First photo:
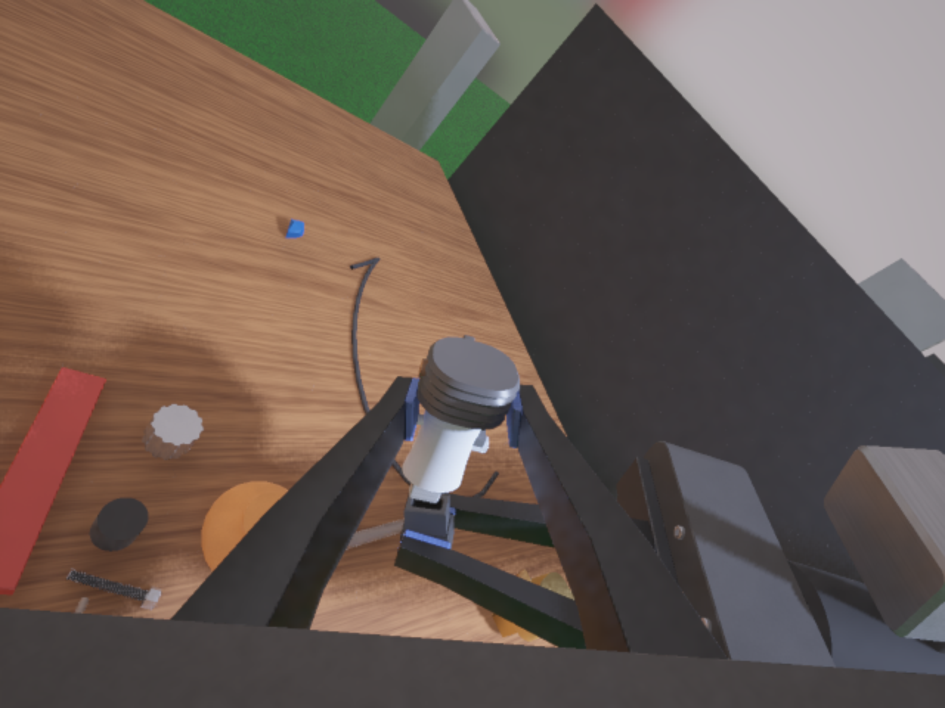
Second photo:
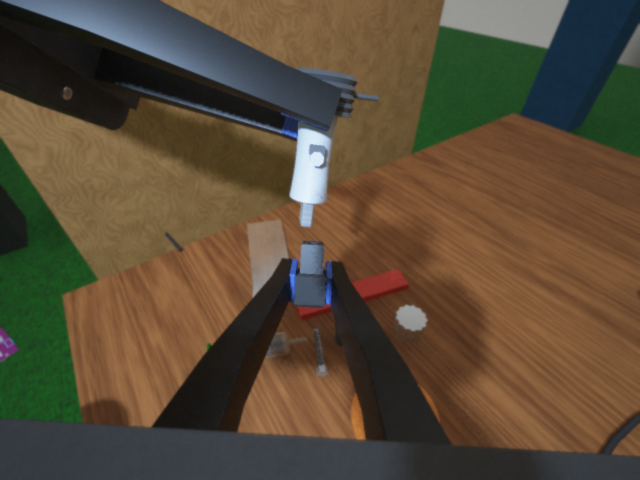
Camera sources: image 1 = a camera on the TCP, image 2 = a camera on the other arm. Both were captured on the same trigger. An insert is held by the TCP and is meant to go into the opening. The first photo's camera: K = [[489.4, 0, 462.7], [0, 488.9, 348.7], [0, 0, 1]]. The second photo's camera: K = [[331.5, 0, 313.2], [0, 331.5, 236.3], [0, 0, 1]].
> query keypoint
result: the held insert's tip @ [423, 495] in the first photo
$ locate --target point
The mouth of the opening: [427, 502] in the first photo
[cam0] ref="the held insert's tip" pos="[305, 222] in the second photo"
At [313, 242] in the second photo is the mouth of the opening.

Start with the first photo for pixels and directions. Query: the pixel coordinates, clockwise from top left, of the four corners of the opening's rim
[414, 495], [442, 498], [440, 509], [411, 505]
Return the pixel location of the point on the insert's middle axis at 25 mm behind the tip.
[445, 439]
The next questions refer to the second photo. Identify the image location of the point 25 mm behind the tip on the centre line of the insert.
[312, 159]
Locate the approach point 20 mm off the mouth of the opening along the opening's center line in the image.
[316, 191]
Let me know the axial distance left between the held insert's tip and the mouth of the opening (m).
0.0075
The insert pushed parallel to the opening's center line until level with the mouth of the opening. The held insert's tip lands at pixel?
[304, 241]
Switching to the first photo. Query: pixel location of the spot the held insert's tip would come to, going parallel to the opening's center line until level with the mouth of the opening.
[423, 510]
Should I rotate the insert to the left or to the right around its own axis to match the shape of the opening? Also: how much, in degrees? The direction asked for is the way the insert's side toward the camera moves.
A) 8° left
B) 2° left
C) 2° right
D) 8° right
A
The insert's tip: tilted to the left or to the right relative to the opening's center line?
left
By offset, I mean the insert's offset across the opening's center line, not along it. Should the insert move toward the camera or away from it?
away
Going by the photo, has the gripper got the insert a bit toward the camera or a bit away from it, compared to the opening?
A bit toward the camera, 3.4 mm.
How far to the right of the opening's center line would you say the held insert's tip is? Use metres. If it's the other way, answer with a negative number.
-0.0013
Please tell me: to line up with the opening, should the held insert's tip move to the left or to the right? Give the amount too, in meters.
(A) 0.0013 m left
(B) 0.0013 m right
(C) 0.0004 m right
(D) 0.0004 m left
B
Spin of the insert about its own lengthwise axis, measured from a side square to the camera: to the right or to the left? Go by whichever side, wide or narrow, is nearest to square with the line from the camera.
right
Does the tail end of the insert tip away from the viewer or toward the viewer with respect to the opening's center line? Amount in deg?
0°
